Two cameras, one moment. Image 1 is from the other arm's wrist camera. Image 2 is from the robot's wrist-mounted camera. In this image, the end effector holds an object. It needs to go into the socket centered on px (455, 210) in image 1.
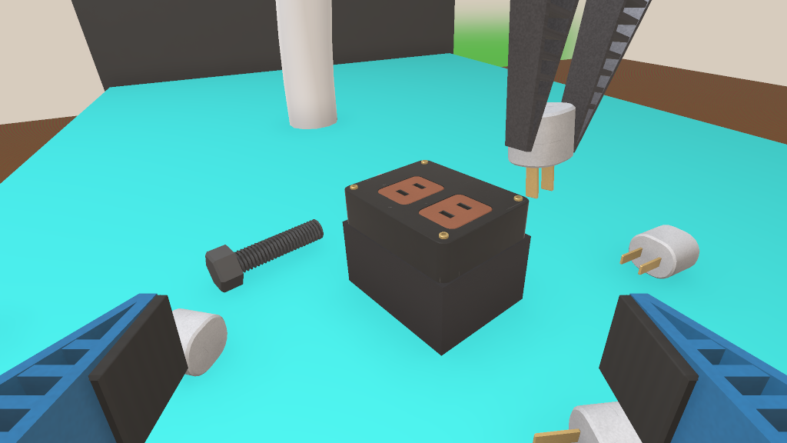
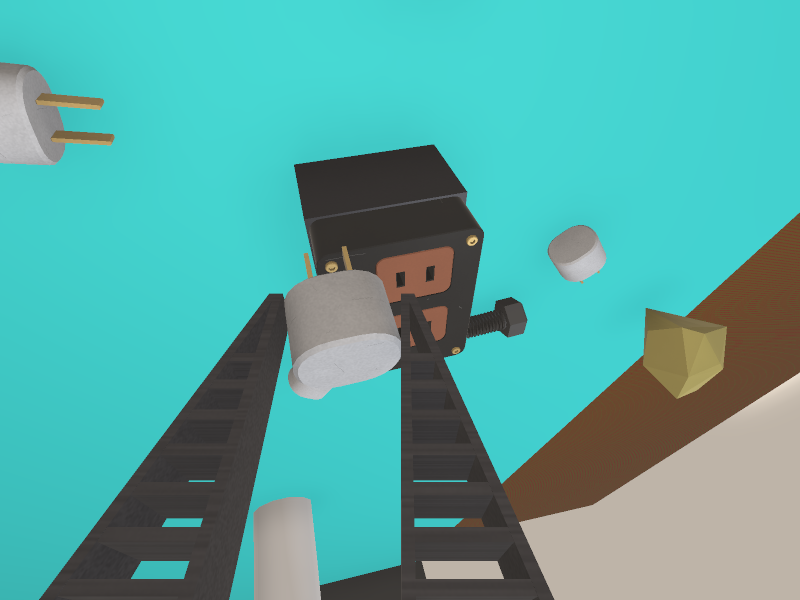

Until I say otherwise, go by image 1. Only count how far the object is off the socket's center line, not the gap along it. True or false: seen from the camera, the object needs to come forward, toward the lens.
True

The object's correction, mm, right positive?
-41 mm

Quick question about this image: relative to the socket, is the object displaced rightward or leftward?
It's displaced rightward.

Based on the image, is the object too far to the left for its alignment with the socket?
No

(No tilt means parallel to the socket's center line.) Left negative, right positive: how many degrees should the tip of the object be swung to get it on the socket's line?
-6°

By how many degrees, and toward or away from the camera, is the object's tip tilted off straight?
4 degrees, toward the camera.

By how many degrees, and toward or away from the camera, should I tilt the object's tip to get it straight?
4 degrees, away from the camera.
